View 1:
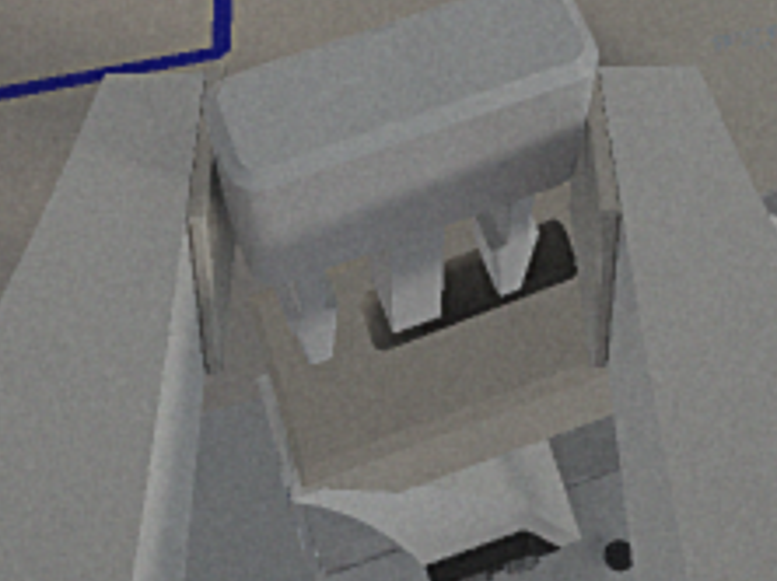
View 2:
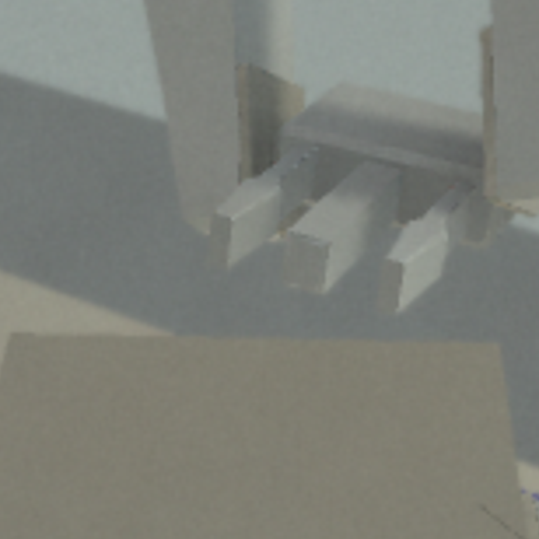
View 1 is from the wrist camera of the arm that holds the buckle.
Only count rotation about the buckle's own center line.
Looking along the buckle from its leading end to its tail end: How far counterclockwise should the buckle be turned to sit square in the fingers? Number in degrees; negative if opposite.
20
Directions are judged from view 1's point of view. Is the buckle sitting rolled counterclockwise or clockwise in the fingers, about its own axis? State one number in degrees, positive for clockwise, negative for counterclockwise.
-20
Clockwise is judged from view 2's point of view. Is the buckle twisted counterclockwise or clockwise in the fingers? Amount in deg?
Clockwise, 20 degrees
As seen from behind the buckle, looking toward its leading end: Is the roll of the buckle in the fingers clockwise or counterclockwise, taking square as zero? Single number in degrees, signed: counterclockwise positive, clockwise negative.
20
